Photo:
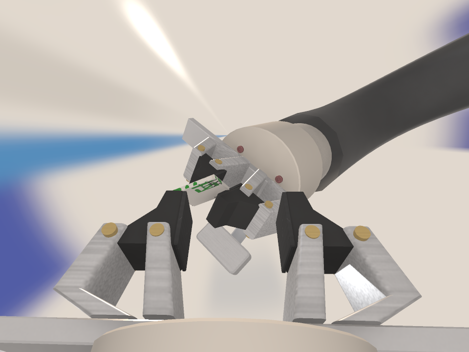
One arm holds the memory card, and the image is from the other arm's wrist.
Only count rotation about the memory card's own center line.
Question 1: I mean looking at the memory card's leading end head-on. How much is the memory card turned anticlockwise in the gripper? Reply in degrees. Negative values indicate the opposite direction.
-30

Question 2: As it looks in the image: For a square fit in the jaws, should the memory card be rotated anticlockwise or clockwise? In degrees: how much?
30° anticlockwise

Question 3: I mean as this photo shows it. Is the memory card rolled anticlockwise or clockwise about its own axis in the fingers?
clockwise
